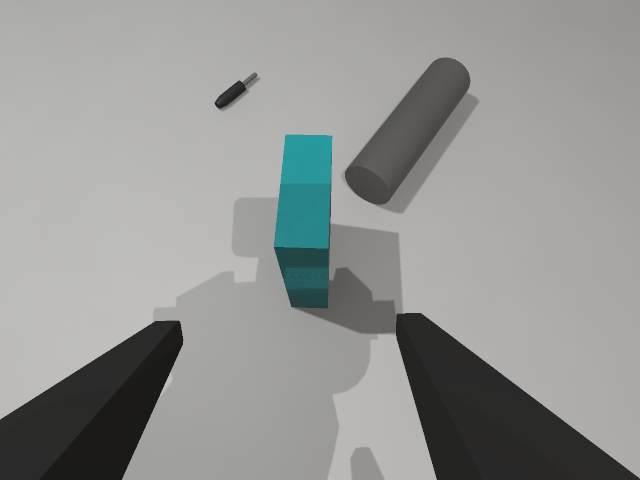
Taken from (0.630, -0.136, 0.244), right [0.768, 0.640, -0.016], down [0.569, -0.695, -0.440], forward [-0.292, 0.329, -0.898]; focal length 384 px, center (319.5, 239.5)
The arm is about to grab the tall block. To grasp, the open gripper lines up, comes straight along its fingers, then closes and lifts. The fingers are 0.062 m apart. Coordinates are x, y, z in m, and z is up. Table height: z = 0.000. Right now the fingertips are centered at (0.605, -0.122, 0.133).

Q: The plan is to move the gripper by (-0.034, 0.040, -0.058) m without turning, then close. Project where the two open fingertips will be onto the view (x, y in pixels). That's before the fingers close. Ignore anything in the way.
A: (239, 249) and (366, 245)

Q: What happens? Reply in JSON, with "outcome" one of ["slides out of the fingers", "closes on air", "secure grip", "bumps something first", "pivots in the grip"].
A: {"outcome": "secure grip"}

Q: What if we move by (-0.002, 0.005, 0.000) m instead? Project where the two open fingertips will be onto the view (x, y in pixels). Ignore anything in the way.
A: (189, 313) and (399, 306)

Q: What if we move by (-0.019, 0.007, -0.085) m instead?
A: (223, 333) and (345, 329)

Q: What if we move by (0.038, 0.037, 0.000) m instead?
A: (365, 315) and (578, 309)

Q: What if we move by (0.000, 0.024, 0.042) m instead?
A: (200, 196) and (494, 187)
